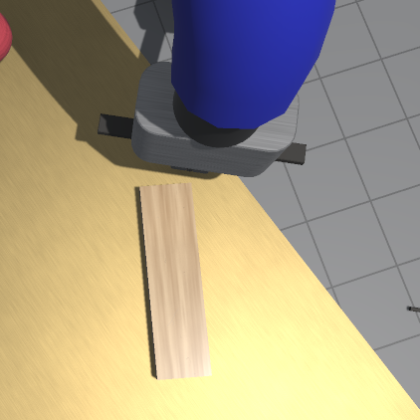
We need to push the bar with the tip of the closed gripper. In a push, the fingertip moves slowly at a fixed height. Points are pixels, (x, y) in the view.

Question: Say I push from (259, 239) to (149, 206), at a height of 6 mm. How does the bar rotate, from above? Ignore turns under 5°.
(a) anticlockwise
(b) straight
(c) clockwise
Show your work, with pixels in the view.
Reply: In the view, it goes mostly left.
The center of mass is at (173, 279).
The push's line passes above the center of mass.
Pushing left, above the center of mass, turns it counterclockwise.
Answer: a
